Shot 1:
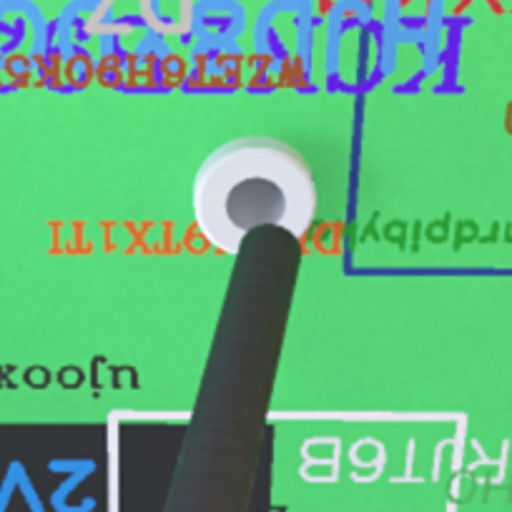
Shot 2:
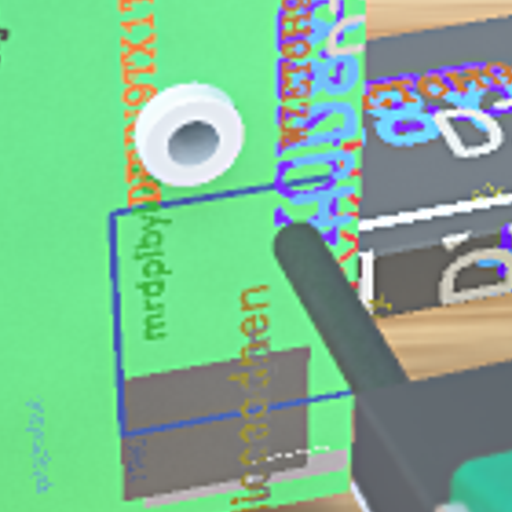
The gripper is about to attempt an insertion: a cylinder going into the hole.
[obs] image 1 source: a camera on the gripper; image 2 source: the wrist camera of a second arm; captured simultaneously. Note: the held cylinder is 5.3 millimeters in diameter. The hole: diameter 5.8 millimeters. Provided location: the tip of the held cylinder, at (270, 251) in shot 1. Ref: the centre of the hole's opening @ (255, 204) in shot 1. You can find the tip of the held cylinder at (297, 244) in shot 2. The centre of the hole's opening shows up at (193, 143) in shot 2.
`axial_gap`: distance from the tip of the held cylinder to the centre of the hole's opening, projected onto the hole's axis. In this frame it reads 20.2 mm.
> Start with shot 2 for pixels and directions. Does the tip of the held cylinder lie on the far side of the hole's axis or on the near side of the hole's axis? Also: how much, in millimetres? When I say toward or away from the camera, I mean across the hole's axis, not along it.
Far side, 2.0 mm
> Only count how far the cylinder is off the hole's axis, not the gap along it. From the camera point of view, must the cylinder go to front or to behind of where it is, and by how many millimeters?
To front, 2.0 mm
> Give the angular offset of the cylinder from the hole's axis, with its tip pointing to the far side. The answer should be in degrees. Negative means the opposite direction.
+10
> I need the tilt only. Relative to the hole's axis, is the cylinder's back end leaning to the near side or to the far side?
Near side
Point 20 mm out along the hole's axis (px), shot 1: (267, 308)
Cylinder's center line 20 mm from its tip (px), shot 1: (237, 382)
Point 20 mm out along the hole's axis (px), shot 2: (243, 252)
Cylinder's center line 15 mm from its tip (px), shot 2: (336, 311)
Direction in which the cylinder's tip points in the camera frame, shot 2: [-0.27, -0.55, 0.79]
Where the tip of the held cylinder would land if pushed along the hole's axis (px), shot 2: (243, 135)
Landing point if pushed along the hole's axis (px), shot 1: (257, 150)
